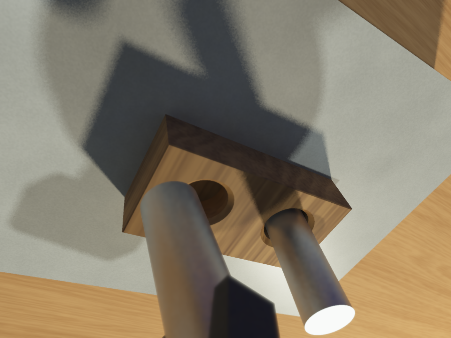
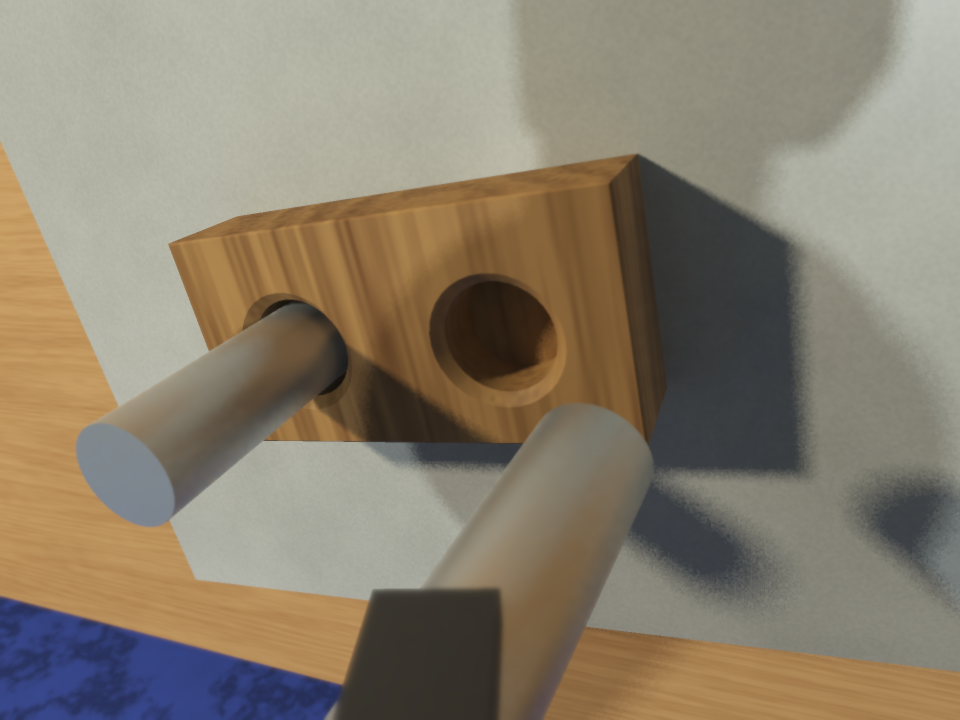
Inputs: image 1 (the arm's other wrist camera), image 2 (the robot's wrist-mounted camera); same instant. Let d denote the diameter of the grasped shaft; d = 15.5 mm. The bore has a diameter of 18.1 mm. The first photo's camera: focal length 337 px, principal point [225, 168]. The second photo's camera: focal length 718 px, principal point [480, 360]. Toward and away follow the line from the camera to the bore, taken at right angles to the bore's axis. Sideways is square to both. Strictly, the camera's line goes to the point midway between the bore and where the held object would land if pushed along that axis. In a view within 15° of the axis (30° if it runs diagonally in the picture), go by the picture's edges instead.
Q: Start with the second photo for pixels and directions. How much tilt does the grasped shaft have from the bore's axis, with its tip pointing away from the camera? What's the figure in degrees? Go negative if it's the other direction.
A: -7
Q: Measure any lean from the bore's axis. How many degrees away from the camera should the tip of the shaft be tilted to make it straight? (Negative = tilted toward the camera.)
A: 7°
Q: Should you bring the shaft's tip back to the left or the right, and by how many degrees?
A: The left, 3°
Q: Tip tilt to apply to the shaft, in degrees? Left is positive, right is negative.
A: +3°
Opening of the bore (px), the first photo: [203, 204]
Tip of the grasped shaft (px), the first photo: [169, 204]
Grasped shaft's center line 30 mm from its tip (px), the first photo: [199, 301]
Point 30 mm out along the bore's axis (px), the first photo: [218, 278]
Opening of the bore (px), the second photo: [495, 342]
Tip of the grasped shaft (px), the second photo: [592, 456]
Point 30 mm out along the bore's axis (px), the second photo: [404, 449]
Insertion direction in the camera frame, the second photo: [0.36, -0.42, 0.83]
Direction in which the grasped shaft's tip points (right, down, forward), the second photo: [0.46, -0.48, 0.75]
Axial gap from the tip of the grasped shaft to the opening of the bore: 16.3 mm
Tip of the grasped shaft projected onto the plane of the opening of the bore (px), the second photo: [618, 395]
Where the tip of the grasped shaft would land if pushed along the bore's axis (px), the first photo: [166, 168]
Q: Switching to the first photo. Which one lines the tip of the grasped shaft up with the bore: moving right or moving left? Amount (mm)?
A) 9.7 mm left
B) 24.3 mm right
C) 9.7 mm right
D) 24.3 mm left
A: C
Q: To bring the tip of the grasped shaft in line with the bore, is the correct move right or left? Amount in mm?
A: Right, 9.7 mm
